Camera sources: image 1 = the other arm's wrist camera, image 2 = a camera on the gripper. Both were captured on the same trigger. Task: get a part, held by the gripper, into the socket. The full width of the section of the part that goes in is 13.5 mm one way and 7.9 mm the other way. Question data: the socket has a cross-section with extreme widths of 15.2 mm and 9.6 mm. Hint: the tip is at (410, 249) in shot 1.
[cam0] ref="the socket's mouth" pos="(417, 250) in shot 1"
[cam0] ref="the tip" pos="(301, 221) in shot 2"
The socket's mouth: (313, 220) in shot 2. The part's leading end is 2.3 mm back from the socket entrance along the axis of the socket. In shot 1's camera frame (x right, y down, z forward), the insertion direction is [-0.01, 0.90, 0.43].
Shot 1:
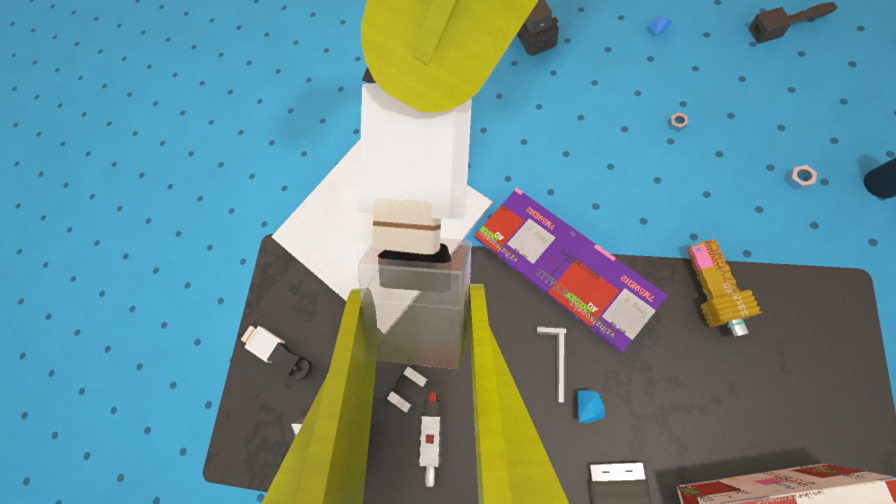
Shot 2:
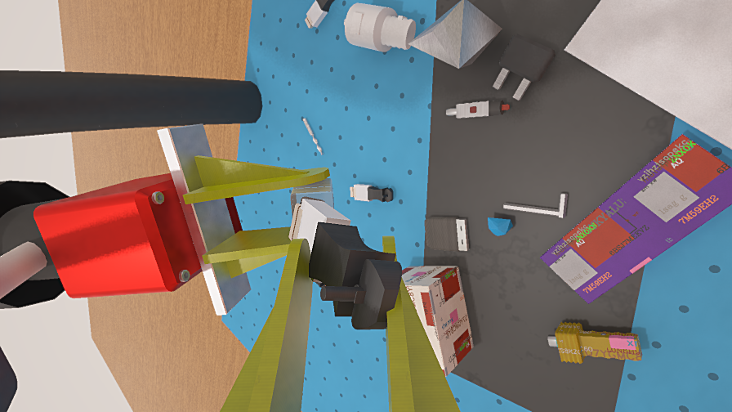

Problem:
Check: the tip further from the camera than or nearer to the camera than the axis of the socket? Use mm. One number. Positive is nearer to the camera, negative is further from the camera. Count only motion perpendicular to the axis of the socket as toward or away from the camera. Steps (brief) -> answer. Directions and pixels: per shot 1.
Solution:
Shot 1: tip at (410, 249), socket at (417, 250)
Shot 2: tip at (301, 221), socket at (313, 220)
Let g be the gap along the axis, d the offset away from shot 1's camera, and s the offset to the right in shot 1
s ≈ -1.5 mm
In shot 1 it looks 0.3 mm out along the axis: 0.9 g + 0.43 d = 0.3
In shot 2 it looks -4.3 mm across the axis (right is positive): 0.93 d + 0.36 s = -4.3
Solving: g = 2.3 mm, d = -4.0 mm
Final answer: 4.0

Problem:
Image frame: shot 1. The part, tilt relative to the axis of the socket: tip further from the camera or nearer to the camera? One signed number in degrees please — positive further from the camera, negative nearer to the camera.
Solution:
-19

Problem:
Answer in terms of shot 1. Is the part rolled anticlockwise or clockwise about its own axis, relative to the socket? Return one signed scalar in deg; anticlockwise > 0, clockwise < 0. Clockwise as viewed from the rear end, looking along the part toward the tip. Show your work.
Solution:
Across its tip, its midline runs from (383, 246) to (438, 252)
Matched to the socket, that would run from (379, 247) to (441, 251)
So it's rolled about 17° clockwise
Final answer: -17

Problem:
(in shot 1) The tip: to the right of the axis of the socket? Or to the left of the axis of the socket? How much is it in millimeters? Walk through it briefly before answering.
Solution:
Tip at (410, 249), socket at (417, 250)
Gap along the axis ≈ 2.3 mm
Pushed straight in, it lands at (410, 259)
Its miss has a component of 7.1 px to the left
Scale that way ≈ 4.89 px/mm
Offset = 7.1 / 4.89 = 1.5 mm
Final answer: Left, 1.5 mm

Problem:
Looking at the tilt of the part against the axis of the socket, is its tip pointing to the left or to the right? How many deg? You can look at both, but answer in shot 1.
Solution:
Left, 4°

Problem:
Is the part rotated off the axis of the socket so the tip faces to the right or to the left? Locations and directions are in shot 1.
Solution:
Left
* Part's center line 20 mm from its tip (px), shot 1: (414, 147)
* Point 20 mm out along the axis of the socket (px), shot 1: (415, 156)
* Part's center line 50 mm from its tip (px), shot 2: (357, 276)
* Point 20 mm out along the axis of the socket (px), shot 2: (312, 239)
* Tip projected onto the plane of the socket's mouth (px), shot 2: (302, 219)

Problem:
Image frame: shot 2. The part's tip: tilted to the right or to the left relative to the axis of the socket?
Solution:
Left

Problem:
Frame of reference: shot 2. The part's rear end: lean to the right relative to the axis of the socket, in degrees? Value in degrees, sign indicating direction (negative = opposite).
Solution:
19

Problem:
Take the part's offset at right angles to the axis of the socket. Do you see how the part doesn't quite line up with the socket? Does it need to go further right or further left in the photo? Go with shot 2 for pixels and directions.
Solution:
It needs to go further right.
